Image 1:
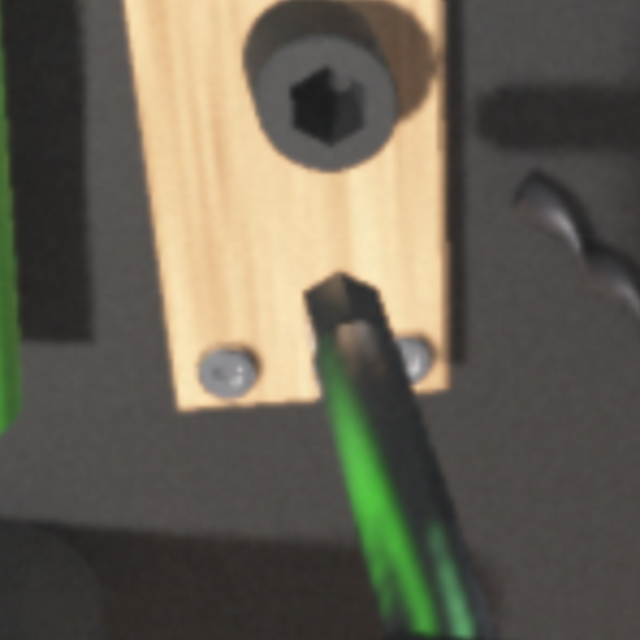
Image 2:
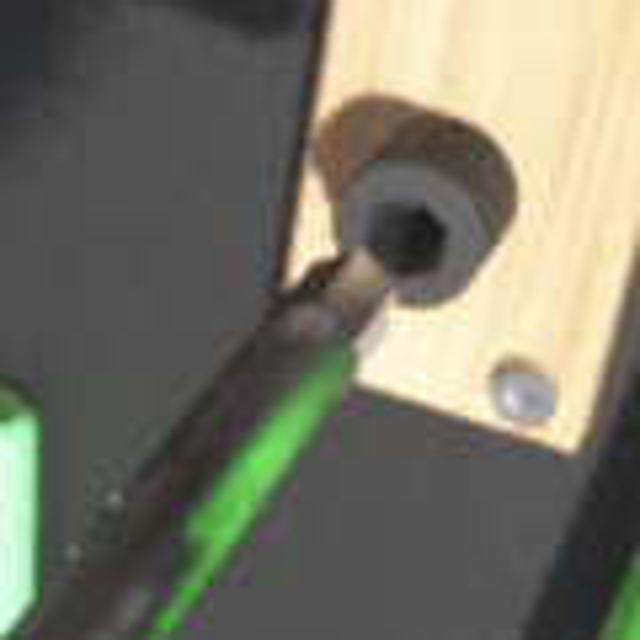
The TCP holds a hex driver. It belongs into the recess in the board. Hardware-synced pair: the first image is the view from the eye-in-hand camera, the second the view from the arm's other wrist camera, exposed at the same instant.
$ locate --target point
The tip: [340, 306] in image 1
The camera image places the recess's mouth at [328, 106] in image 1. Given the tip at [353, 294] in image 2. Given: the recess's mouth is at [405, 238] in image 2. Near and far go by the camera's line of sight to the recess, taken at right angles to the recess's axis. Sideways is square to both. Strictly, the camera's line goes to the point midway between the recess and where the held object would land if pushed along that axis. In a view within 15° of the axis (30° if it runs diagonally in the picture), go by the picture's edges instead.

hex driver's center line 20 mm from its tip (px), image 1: [376, 424]
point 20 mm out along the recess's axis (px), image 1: [361, 200]
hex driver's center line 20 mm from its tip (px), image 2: [254, 419]
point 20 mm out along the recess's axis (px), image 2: [322, 342]
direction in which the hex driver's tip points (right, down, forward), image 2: [0.39, -0.59, 0.71]
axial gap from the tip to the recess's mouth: 24.8 mm
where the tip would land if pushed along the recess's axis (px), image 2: [455, 164]
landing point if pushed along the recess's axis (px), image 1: [302, 184]
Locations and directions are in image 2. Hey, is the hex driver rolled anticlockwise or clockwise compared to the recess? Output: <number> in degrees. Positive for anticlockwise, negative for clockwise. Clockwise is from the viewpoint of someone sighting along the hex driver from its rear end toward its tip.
0.0
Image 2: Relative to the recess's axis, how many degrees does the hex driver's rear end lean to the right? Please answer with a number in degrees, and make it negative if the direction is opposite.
0.2
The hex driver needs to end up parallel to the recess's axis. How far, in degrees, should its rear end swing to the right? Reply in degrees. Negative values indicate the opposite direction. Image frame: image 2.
-0.2
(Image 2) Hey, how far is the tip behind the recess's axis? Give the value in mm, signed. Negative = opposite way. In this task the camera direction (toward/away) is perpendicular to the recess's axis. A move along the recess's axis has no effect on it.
-8.5
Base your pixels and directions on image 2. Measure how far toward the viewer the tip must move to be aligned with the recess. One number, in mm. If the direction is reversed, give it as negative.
-8.5
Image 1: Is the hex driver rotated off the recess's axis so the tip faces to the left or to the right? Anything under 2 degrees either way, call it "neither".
neither
